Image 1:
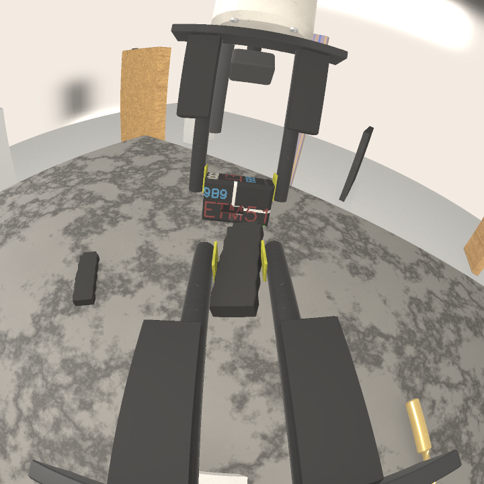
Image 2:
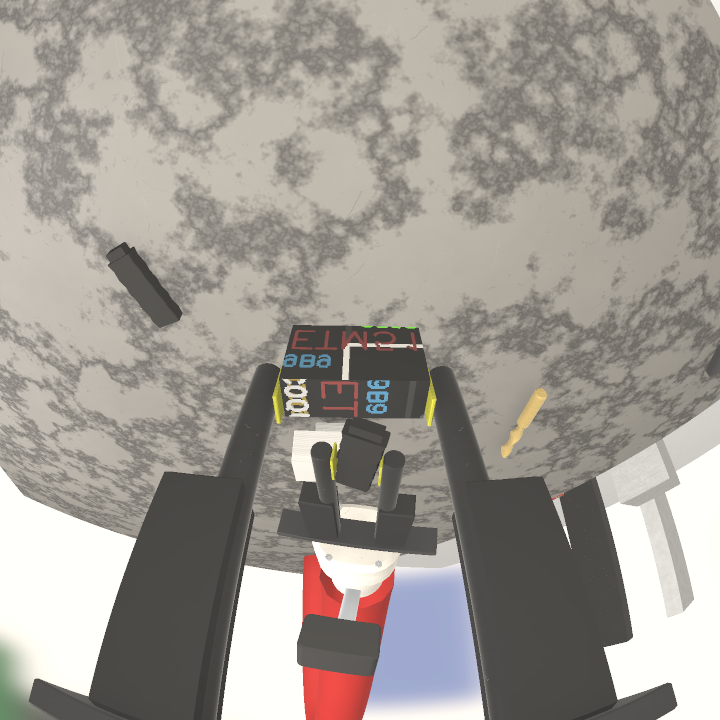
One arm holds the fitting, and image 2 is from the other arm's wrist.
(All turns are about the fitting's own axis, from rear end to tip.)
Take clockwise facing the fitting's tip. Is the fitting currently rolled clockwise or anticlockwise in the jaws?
Clockwise
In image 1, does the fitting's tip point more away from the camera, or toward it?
Away
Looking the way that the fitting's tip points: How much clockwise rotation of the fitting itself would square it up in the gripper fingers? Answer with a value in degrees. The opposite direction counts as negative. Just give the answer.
10
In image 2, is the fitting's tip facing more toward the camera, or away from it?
Toward
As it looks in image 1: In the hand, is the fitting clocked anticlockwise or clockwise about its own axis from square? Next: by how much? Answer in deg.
Anticlockwise, 10°
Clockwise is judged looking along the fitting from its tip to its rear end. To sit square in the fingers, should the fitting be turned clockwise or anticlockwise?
Anticlockwise
